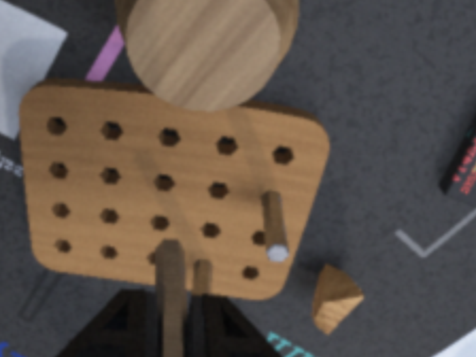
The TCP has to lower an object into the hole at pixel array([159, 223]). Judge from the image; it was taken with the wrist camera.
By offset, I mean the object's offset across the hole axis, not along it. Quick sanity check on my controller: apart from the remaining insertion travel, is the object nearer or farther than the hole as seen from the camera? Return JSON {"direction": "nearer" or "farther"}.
{"direction": "nearer"}
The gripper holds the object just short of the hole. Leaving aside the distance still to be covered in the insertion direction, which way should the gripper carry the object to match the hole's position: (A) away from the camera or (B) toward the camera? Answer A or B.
A
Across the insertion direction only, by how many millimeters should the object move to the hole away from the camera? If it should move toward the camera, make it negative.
+25.7 mm
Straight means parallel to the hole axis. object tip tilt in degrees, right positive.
-6
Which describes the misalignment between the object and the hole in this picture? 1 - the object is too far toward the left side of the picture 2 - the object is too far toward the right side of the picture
2
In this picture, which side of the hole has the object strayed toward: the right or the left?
It has strayed toward the right.
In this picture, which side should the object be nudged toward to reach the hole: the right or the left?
It should be nudged toward the left.
